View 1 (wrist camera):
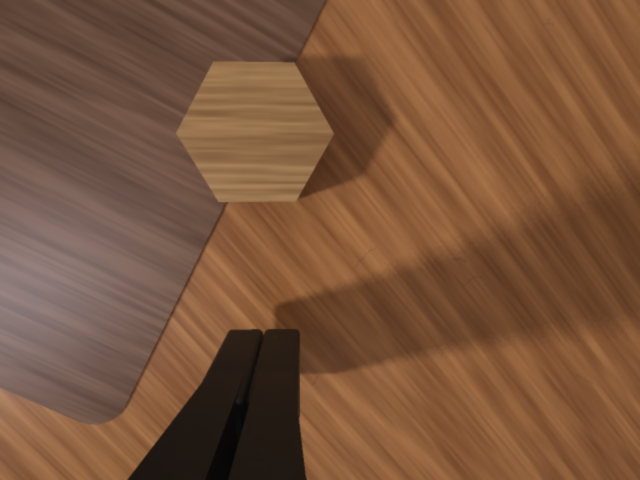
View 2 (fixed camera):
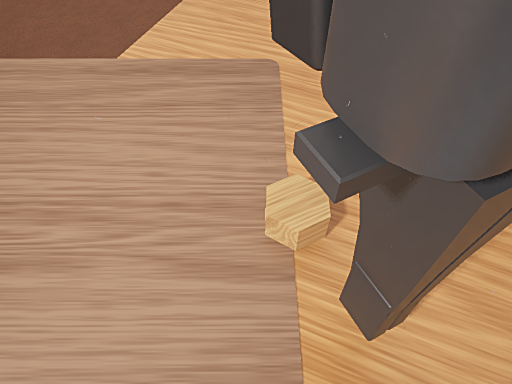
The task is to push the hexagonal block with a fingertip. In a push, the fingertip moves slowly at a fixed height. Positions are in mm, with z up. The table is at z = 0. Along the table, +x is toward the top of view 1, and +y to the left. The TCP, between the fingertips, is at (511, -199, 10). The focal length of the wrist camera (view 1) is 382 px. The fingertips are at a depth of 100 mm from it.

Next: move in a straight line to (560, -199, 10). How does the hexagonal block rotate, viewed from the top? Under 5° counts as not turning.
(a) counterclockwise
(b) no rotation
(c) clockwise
b

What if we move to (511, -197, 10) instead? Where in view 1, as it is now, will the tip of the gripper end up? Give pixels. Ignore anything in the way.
(257, 367)

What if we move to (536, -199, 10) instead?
(262, 271)

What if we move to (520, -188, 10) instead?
(220, 333)

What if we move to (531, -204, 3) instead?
(286, 284)

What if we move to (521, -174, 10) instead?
(164, 329)

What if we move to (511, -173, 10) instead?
(166, 368)
